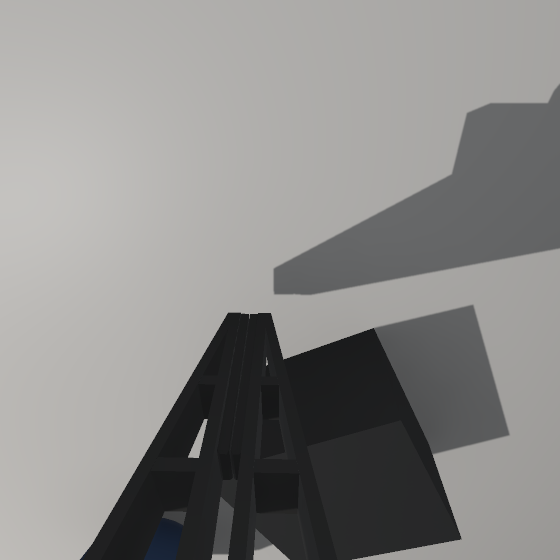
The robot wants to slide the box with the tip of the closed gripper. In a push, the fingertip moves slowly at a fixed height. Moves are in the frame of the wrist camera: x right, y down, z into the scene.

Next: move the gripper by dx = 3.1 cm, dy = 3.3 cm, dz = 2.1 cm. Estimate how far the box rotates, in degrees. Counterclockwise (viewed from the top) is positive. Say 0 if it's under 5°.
-22

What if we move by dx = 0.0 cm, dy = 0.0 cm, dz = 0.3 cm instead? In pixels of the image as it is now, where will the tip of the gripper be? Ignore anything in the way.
(251, 323)

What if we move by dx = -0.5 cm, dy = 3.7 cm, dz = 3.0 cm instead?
(243, 419)

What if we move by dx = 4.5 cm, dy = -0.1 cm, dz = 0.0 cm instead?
(414, 321)

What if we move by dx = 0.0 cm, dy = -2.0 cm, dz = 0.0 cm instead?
(250, 252)

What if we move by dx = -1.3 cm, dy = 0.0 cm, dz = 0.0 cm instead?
(202, 326)
